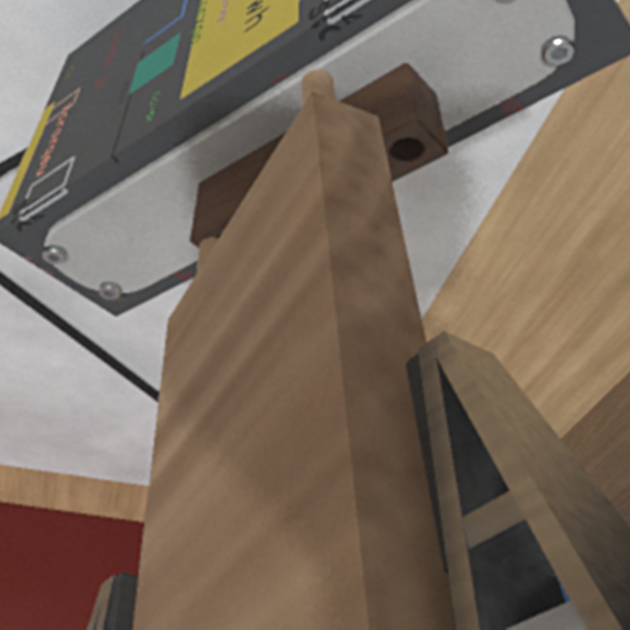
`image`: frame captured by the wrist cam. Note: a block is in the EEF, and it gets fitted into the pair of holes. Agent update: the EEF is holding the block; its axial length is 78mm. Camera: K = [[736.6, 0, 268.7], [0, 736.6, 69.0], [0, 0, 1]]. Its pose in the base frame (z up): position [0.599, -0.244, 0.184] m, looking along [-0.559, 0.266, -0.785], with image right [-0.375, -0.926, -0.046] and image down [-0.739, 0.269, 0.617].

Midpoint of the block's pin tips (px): (260, 169)
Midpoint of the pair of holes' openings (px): (310, 201)
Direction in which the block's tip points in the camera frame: [-0.02, -0.58, 0.82]
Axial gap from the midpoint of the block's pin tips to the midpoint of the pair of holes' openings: 2.0 mm
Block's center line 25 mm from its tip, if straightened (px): (251, 294)

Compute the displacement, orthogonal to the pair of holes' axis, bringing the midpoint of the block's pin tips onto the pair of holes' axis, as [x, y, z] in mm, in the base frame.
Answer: [-12.4, -4.5, 0.0]

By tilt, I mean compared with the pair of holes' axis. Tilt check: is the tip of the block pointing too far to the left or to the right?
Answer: left

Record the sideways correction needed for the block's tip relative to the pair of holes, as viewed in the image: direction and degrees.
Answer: Right, 4°

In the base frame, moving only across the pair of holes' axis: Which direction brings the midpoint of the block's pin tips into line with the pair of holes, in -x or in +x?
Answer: -x

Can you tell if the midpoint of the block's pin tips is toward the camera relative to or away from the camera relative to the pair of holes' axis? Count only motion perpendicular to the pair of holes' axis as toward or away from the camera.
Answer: Toward

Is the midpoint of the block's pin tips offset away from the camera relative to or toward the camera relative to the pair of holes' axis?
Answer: Toward

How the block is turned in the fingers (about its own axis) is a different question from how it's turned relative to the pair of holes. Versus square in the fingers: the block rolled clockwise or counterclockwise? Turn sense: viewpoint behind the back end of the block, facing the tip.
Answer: Counterclockwise

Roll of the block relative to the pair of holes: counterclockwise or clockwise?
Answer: Counterclockwise

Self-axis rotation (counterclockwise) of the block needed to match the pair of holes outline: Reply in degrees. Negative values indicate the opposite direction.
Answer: -24

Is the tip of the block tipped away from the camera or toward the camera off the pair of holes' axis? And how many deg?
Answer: Away, 3°

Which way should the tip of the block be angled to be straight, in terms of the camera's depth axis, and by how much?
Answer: Toward the camera, 3°
